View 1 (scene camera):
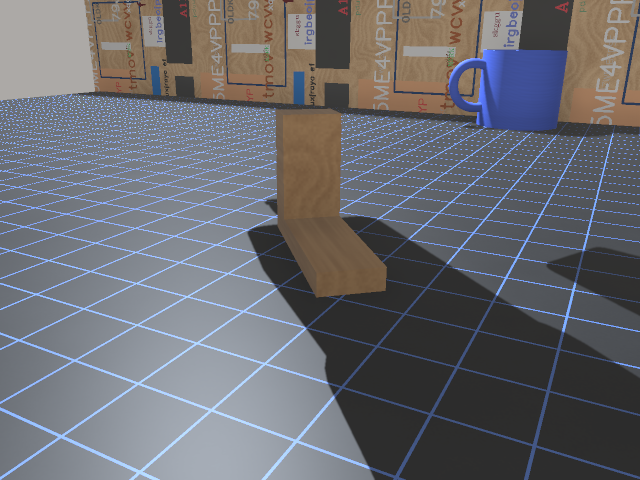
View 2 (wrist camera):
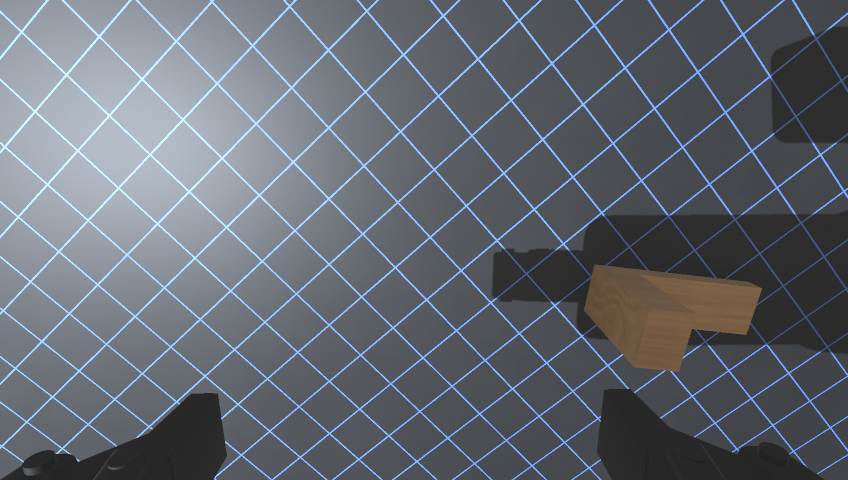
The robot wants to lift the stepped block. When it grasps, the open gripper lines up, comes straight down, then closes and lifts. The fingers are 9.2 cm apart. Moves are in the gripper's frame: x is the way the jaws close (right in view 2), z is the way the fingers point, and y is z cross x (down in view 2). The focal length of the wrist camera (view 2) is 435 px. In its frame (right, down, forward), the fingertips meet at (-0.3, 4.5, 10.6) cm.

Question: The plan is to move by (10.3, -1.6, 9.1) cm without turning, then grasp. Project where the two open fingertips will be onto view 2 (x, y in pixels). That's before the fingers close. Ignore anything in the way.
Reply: (546, 252) and (755, 251)

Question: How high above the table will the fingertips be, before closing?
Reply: 3.4 cm

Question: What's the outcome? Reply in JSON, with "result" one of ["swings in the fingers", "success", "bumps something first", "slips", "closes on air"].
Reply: {"result": "closes on air"}

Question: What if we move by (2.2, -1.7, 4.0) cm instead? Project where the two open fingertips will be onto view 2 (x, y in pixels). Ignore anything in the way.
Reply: (337, 296) and (621, 294)

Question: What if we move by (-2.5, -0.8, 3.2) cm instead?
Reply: (184, 332) and (481, 330)

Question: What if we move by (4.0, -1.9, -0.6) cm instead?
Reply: (384, 368) and (801, 364)
